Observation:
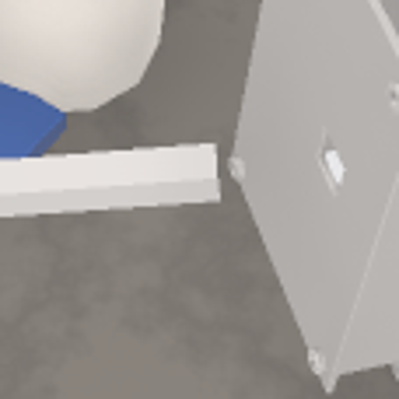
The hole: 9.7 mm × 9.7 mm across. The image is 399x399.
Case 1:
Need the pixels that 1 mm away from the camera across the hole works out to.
1.7
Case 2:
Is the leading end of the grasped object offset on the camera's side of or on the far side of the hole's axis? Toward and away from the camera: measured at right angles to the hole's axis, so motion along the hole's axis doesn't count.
Far side
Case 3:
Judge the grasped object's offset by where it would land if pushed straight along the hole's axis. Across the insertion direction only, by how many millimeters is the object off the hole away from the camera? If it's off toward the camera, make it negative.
+36.9 mm
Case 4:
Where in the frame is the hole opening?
[330, 163]
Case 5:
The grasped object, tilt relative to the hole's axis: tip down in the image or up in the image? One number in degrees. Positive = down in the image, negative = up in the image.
7
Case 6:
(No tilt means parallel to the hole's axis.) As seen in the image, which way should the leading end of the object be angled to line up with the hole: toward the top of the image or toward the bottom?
top
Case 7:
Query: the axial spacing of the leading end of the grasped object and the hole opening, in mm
12.9 mm
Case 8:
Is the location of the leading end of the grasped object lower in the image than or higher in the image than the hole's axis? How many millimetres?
Higher, 3.0 mm
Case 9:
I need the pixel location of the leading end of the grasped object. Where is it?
[218, 172]
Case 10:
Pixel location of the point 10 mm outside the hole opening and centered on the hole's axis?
[283, 173]
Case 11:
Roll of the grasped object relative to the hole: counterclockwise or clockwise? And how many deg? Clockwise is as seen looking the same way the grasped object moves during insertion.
Hard to tell from this view: somewhere between 22 degrees clockwise and 17 degrees counterclockwise. I'd look again from closer, or from another side.
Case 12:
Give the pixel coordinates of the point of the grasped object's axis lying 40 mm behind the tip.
[40, 185]
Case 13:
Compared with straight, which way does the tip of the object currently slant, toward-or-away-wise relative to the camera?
Toward the camera
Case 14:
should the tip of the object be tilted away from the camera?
yes
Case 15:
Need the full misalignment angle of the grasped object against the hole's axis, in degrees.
18 degrees
